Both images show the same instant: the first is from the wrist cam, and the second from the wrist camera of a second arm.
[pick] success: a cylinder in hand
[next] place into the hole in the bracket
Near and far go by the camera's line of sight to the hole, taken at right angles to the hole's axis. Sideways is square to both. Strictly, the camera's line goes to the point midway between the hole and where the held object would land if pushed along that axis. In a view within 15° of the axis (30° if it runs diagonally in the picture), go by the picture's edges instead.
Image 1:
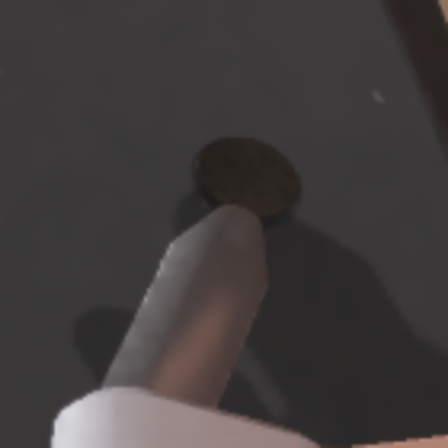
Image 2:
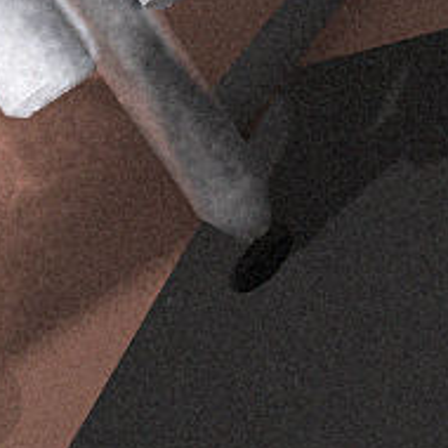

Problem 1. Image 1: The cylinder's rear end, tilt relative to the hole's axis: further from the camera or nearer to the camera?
further
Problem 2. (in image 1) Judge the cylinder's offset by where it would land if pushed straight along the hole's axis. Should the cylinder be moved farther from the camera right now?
No
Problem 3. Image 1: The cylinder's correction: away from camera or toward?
Toward the camera.
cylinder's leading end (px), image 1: (238, 221)
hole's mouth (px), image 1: (245, 184)
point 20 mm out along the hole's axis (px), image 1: (179, 324)
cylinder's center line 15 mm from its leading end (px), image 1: (180, 349)
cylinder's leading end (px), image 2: (254, 229)
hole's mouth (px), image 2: (261, 257)
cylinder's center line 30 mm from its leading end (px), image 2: (123, 30)
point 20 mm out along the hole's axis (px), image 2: (147, 155)
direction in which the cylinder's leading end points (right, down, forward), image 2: [0.46, 0.70, 0.54]
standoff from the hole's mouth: 3 mm
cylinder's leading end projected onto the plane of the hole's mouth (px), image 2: (271, 244)
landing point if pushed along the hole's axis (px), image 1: (247, 201)
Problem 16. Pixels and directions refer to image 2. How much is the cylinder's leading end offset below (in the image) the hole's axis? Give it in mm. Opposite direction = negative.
-2
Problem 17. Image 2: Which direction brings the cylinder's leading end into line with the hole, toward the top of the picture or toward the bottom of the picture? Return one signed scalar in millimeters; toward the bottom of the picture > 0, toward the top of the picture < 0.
2
